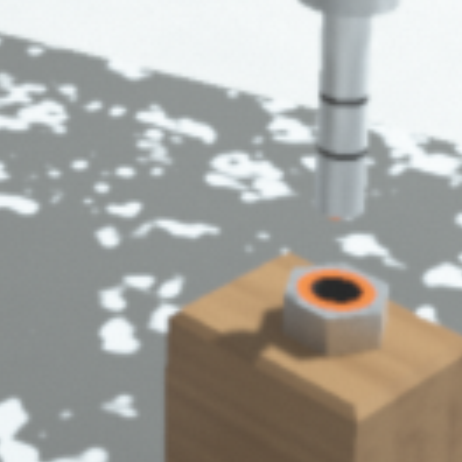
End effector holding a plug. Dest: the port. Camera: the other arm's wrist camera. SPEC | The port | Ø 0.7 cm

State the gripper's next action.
It's lined up and straight, so guide it straight in.
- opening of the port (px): (336, 290)
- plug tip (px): (338, 212)
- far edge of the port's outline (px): (336, 276)
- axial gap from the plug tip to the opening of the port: 11 mm
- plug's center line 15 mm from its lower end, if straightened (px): (342, 108)
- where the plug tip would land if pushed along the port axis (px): (335, 289)
